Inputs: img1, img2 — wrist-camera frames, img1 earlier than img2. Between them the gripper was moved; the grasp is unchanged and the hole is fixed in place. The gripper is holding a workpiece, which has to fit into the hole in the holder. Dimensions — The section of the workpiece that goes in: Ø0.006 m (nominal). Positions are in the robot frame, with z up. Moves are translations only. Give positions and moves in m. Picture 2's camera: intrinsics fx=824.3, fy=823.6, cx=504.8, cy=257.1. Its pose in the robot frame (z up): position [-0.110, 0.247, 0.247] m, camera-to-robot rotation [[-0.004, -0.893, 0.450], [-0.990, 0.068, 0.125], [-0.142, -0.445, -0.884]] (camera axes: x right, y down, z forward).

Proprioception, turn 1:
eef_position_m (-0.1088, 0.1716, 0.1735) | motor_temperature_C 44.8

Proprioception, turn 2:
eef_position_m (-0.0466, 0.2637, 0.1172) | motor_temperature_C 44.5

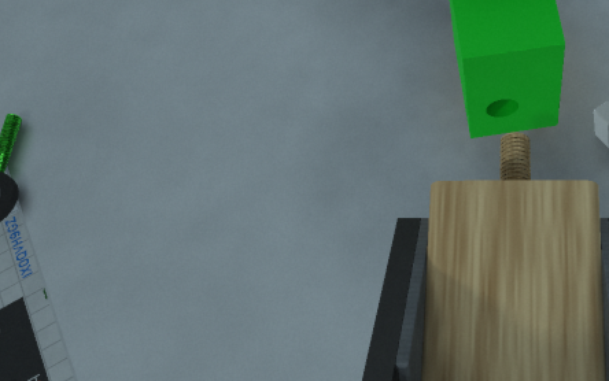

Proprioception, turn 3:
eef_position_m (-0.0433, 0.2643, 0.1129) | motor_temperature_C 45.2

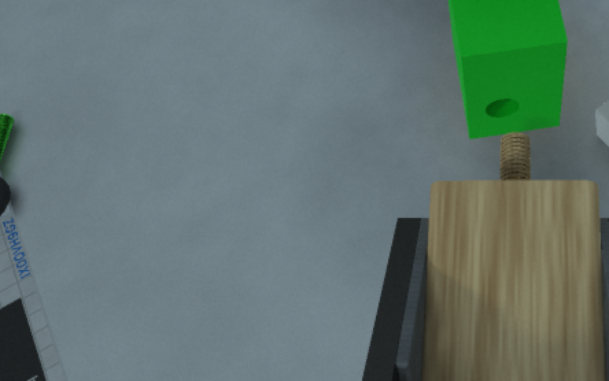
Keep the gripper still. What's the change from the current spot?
(0.0000, 0.0000, 0.0000)
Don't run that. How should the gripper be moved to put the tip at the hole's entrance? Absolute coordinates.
(-0.0307, 0.2677, 0.1067)
